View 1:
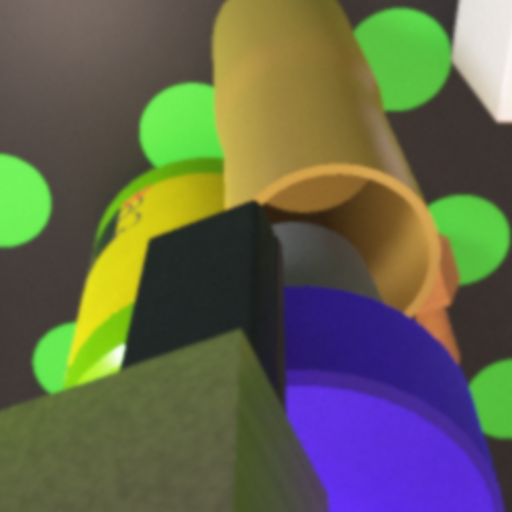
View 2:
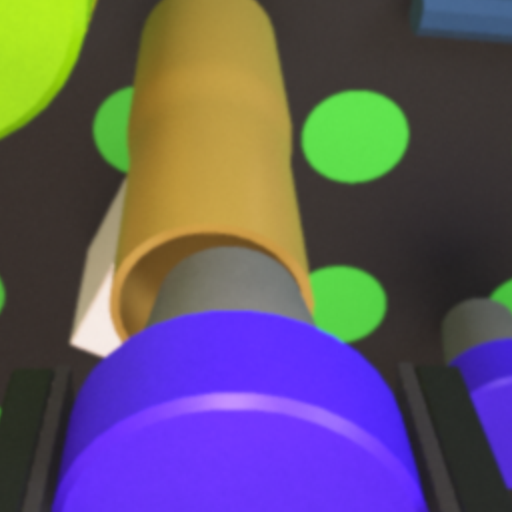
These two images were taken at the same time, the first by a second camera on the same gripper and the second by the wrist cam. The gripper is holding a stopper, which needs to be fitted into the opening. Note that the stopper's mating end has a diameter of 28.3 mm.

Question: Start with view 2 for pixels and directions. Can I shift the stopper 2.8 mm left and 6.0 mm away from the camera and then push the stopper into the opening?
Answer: Not yet. Tilt the stopper's rear end 4° away from the camera, pivoting on its leading end. Then make that move, and push it straight in.
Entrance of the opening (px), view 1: (333, 260)
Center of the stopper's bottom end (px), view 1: (294, 287)
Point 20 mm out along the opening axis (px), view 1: (354, 344)
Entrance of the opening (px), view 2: (210, 308)
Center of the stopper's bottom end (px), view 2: (229, 310)
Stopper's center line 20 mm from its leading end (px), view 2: (232, 406)
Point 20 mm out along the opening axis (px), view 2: (211, 405)
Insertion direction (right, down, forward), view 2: [0.06, -0.40, 0.92]
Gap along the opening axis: 7.5 mm
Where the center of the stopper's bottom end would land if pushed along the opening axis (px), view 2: (227, 278)
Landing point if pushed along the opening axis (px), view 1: (290, 259)
